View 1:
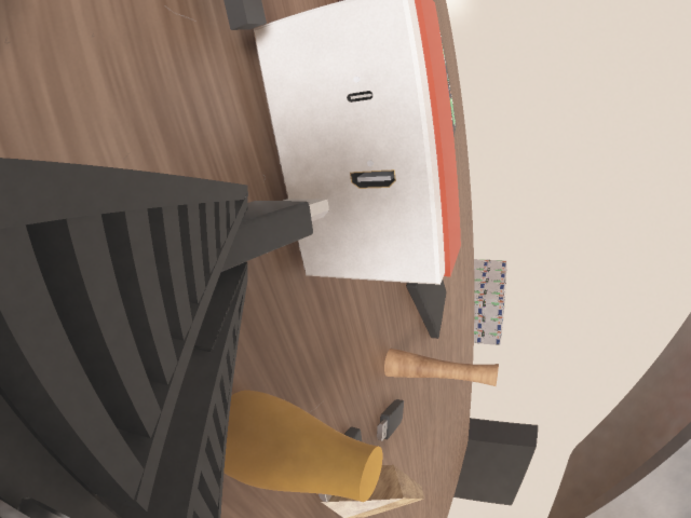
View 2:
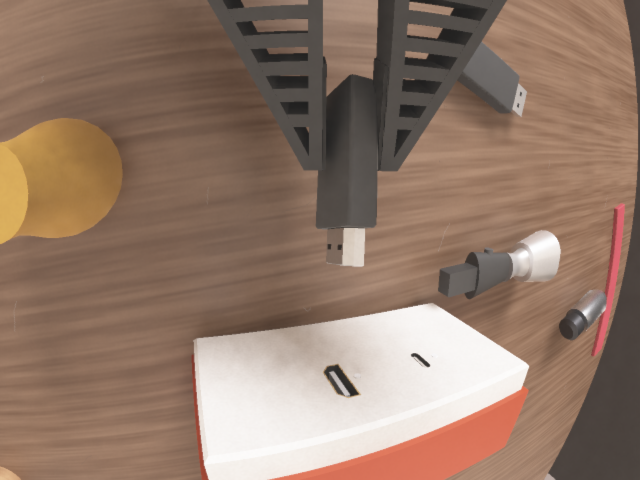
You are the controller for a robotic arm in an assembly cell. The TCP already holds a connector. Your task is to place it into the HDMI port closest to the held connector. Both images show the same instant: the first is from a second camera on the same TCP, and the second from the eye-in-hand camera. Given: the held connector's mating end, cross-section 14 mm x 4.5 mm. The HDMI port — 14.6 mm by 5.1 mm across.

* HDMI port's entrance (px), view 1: [372, 179]
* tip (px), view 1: [308, 207]
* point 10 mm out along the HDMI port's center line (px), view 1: [361, 188]
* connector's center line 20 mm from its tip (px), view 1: [244, 228]
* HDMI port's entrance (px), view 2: [339, 380]
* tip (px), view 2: [342, 264]
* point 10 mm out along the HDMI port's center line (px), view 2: [341, 349]
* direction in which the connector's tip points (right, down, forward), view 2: [-0.04, 1.00, -0.01]
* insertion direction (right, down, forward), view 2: [-0.02, 0.97, 0.26]
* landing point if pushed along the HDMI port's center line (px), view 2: [337, 368]
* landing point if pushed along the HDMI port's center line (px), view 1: [355, 175]
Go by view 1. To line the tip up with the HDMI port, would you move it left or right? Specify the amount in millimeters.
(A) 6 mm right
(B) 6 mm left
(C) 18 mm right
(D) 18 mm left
A
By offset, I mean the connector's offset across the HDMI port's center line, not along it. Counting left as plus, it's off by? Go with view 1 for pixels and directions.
6 mm
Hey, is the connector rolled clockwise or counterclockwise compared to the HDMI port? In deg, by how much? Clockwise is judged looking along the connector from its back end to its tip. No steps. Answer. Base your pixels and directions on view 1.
counterclockwise, 1°
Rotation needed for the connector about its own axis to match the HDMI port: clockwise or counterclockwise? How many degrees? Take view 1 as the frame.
clockwise, 1°
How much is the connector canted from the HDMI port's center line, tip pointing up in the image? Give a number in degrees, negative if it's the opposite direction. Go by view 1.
-4
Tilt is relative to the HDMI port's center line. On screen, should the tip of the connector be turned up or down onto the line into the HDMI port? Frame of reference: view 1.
up
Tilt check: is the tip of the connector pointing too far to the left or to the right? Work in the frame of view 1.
right
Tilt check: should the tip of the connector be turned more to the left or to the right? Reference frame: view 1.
left
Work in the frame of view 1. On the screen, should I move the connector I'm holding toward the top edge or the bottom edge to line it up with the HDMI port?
bottom
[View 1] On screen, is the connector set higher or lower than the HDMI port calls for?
higher
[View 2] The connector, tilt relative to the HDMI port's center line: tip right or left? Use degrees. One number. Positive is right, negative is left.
0
